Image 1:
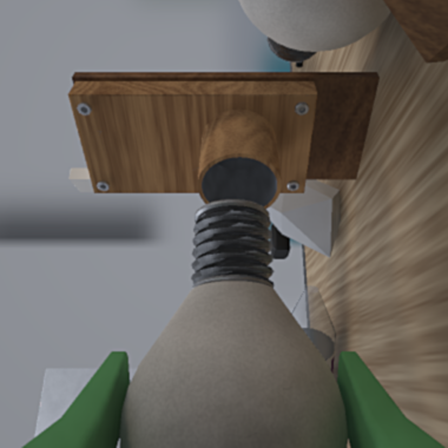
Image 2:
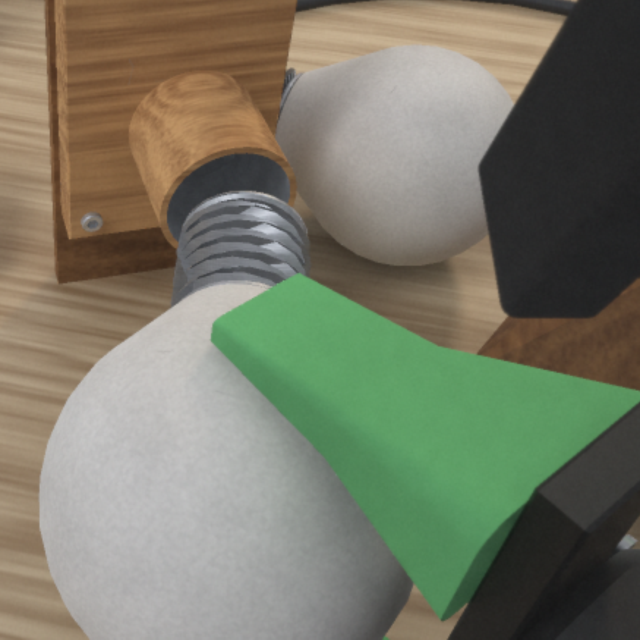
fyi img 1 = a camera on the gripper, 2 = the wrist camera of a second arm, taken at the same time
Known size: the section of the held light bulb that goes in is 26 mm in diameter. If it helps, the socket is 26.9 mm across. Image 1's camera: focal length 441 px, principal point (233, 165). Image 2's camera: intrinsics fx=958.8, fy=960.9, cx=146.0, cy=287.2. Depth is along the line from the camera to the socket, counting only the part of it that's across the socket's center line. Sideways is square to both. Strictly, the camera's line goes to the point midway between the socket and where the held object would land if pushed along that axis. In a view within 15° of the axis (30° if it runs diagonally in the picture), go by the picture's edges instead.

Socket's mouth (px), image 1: (239, 186)
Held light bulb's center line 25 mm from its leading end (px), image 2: (239, 331)
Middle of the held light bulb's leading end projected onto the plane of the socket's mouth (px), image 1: (232, 189)
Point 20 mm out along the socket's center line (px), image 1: (240, 228)
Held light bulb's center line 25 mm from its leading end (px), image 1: (232, 290)
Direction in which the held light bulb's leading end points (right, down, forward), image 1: [-0.01, -0.86, 0.52]
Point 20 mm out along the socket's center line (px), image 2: (259, 270)
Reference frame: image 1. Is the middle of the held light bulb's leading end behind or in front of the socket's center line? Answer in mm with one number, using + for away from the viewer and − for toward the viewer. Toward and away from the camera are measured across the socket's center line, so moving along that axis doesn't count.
1.2
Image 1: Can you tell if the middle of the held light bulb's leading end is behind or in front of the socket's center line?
Behind
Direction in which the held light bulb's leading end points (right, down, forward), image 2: [0.11, -0.71, 0.70]
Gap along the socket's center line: 12.8 mm
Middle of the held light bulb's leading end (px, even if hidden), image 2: (244, 237)
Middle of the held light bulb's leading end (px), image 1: (232, 215)
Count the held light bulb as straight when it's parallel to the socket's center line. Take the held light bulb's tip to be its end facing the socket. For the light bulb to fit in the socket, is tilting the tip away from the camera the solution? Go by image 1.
Yes
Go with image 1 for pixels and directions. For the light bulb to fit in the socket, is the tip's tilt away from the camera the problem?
No
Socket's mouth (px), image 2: (228, 205)
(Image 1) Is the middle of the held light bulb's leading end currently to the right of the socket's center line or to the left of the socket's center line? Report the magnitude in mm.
2.5 mm left
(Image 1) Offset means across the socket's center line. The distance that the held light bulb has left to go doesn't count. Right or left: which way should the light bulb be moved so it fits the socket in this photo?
right
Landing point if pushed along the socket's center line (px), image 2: (224, 196)
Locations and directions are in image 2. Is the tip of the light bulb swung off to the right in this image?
Yes.
